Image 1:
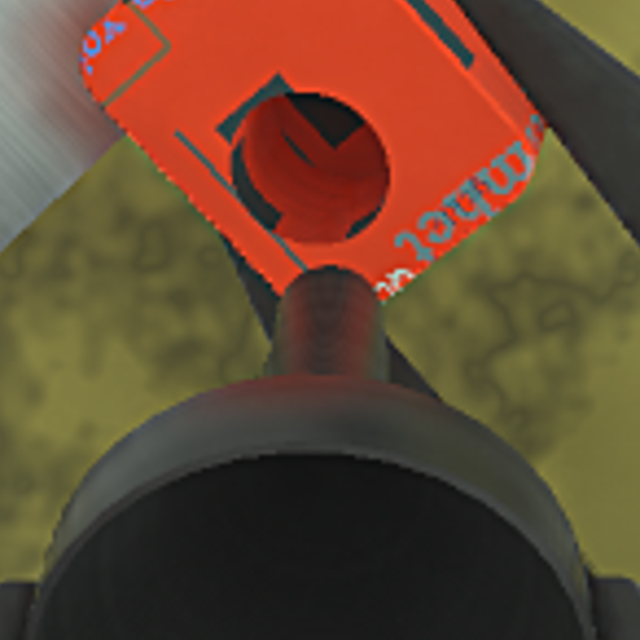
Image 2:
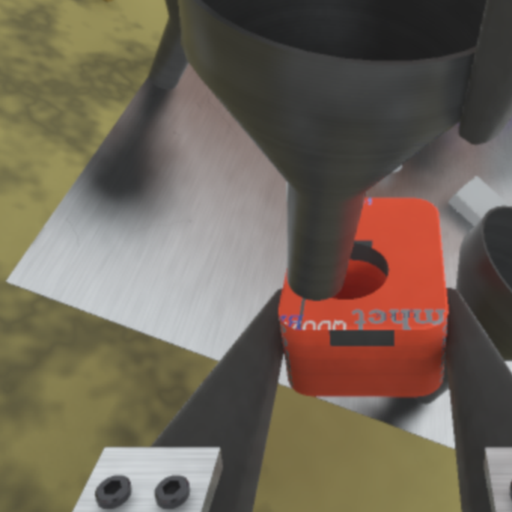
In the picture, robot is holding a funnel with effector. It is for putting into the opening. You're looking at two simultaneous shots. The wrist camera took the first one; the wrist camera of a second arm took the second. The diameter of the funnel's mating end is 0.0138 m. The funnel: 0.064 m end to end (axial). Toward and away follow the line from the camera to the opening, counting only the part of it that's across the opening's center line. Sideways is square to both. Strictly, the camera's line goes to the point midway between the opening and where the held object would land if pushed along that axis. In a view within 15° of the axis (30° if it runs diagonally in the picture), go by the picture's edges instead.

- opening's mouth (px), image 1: (309, 169)
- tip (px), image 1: (330, 312)
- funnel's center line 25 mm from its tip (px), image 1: (324, 433)
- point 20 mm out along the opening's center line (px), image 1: (260, 247)
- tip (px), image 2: (315, 277)
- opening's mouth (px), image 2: (347, 270)
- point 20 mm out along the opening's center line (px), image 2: (344, 195)
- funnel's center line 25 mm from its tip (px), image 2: (327, 184)
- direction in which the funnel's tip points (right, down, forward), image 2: [-0.15, 0.74, 0.65]
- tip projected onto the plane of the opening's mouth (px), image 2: (318, 310)
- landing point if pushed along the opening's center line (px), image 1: (348, 276)

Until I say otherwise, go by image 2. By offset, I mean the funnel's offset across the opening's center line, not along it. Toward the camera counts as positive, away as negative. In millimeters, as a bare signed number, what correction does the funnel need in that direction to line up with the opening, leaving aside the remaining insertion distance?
-11

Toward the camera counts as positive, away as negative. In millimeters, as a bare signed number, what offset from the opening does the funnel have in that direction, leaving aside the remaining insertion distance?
11

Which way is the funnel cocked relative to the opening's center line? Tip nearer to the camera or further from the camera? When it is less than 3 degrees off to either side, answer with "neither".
further

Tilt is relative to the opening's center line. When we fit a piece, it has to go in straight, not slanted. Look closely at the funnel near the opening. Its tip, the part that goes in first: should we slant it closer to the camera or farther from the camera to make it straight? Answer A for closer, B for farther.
A

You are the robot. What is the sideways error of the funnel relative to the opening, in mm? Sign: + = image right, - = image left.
-7 mm

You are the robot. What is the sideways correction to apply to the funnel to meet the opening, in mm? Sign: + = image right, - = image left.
+7 mm

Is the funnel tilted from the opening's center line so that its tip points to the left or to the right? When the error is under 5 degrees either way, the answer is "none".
left
